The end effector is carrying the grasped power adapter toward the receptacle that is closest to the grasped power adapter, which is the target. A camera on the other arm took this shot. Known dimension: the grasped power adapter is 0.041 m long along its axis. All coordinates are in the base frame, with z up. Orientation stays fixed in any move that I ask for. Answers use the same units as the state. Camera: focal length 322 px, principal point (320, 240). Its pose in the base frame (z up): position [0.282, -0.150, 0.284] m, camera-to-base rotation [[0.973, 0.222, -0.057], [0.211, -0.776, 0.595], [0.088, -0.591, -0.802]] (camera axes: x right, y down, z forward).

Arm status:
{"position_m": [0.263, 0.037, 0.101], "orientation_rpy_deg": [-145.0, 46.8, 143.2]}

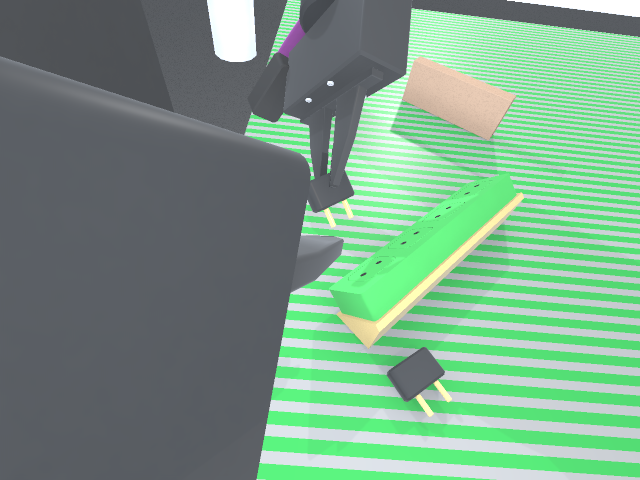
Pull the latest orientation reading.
[-145.0, 46.8, 143.2]
